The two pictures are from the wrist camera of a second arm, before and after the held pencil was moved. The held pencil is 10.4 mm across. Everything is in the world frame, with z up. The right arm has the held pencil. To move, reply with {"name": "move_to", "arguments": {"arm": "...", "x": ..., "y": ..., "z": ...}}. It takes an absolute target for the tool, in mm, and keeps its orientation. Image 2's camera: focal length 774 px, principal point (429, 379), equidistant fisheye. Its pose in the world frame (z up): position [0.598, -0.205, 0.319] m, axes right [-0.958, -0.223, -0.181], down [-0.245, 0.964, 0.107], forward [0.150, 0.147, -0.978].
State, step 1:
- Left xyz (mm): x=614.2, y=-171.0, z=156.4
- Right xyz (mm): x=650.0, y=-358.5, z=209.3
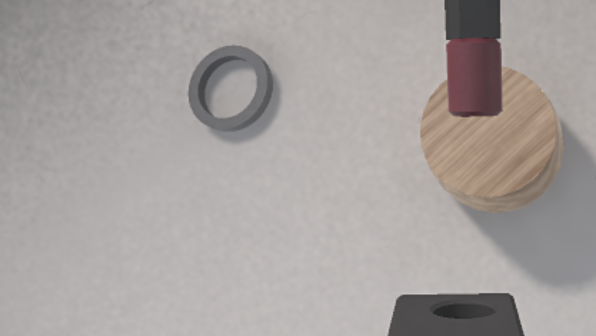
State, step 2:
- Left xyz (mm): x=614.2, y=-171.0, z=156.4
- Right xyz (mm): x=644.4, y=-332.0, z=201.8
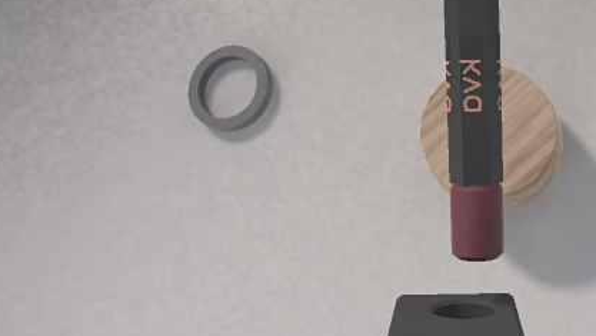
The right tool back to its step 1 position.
{"name": "move_to", "arguments": {"arm": "right", "x": 650.0, "y": -358.5, "z": 209.3}}
